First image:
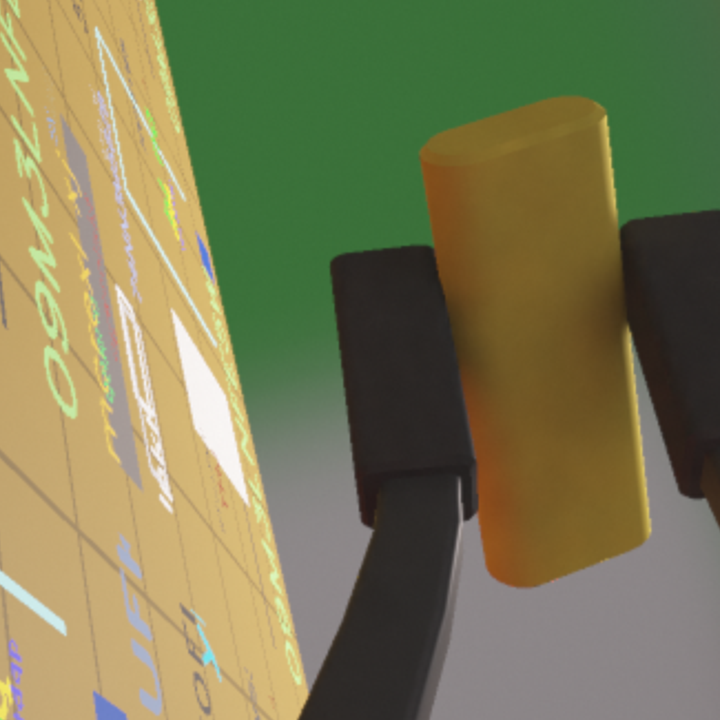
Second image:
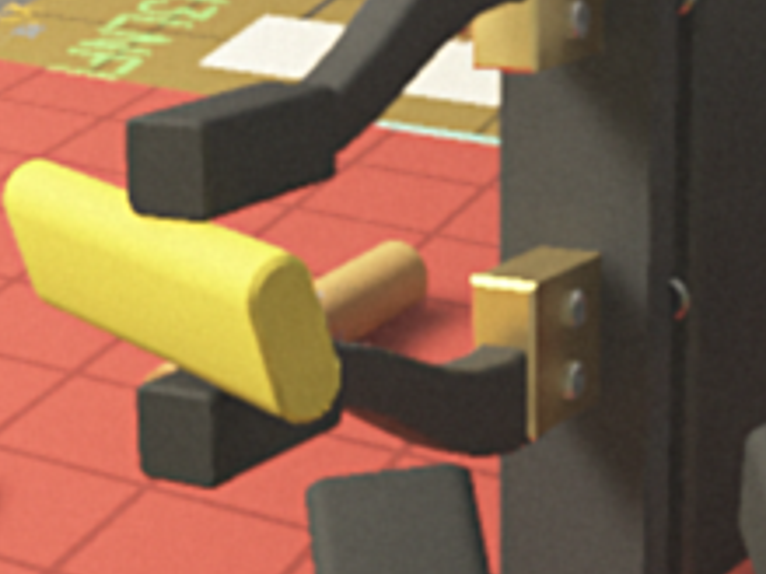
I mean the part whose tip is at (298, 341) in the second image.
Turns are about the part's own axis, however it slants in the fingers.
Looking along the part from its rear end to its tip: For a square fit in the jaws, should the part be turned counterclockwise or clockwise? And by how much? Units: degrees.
counterclockwise, 19°
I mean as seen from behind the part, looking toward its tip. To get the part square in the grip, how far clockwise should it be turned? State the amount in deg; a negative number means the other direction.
-19
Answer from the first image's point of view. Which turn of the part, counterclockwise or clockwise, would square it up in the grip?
clockwise
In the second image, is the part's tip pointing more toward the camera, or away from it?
toward
